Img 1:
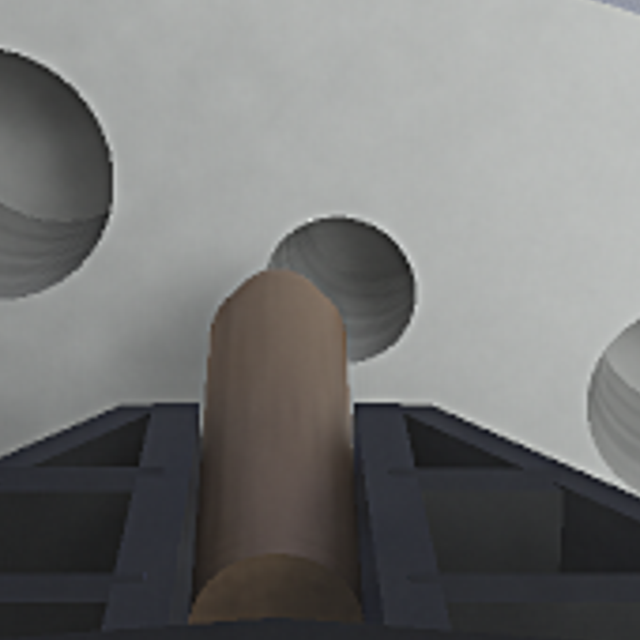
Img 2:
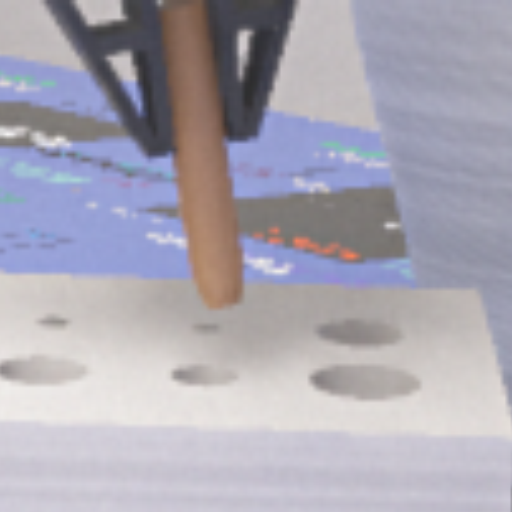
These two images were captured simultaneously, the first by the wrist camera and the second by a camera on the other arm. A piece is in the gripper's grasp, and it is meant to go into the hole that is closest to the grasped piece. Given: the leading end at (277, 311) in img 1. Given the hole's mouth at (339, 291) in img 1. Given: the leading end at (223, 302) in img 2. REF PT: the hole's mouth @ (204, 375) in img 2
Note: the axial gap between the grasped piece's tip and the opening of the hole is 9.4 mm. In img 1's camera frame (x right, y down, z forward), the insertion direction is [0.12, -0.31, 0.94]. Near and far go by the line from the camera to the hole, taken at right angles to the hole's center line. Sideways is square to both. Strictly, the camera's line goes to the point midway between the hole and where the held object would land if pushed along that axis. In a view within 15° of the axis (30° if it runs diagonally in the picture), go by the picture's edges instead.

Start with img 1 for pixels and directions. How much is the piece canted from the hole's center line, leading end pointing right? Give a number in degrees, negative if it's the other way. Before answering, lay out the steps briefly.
Leading end at (277, 311)
30 mm back along its center line: (276, 586)
If it were straight, that would be at (165, 537)
The difference has a component of 121.9 px right
At about 24.91 px/mm, that's 121.9 / 24.91 = 4.9 mm
Its back end leans asin(4.9 / 30) = 9° that way, so its leading end points left
Final answer: -9
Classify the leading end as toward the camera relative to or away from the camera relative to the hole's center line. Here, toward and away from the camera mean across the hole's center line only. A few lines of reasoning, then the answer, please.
Img 1: leading end at (277, 311), hole at (339, 291)
Img 2: leading end at (223, 302), hole at (204, 375)
Let g be the gap along the axis, d the offset away from img 1's camera, and s the offset to the right in img 1
s ≈ -2.6 mm
In img 1 it looks 2.2 mm out along the axis: 0.32 g + 0.95 d + 0.03 s = 2.2
In img 2 it looks 8.7 mm out along the axis: 0.96 g + 0.29 d + 0.04 s = 8.7
Solving: g = 9.4 mm, d = -0.8 mm
Final answer: toward
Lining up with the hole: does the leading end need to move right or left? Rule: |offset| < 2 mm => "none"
right
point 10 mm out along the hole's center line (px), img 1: (315, 348)
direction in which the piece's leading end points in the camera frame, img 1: [-0.03, -0.38, 0.92]
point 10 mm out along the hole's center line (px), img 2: (203, 294)
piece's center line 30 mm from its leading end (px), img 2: (181, 39)
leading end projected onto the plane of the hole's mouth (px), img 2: (223, 379)
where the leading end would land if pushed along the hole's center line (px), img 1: (303, 259)
